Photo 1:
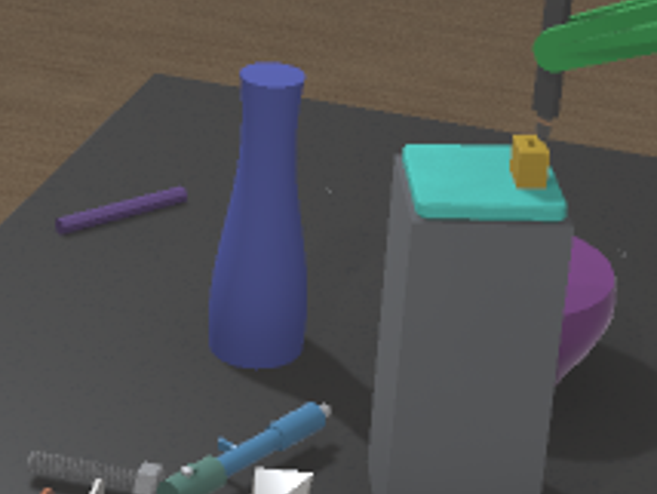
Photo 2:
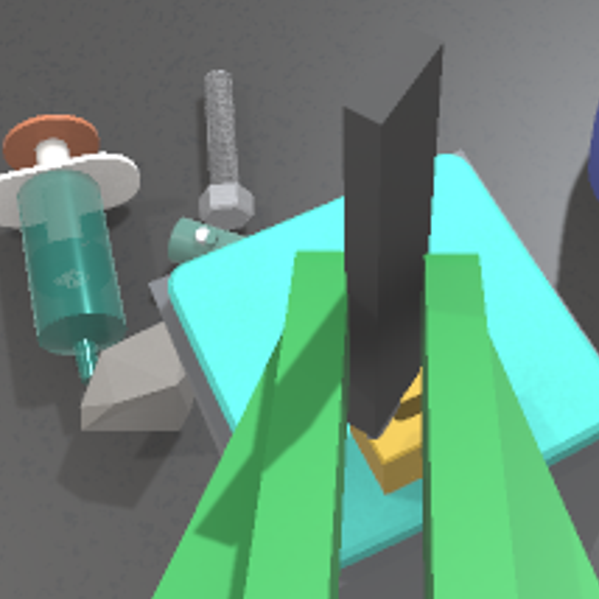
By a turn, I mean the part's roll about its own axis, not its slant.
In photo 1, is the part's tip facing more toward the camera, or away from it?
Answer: Away

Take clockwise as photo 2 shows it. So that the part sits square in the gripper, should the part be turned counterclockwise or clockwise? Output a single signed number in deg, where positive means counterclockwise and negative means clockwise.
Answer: 30

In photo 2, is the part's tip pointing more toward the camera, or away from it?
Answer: Away

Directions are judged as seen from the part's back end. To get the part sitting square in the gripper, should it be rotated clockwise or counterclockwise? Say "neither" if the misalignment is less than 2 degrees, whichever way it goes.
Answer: Counterclockwise
